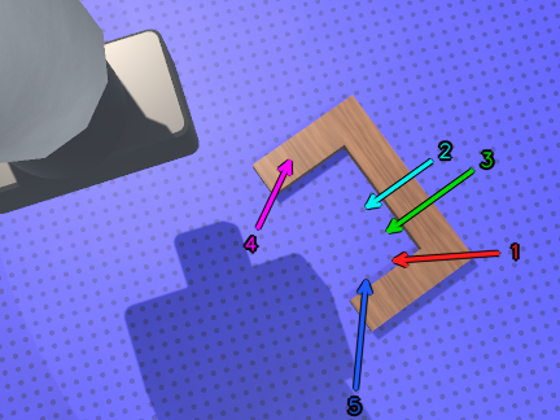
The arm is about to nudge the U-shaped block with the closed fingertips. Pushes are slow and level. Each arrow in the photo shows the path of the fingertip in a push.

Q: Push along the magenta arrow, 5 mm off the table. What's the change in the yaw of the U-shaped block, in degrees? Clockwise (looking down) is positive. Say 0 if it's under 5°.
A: 15
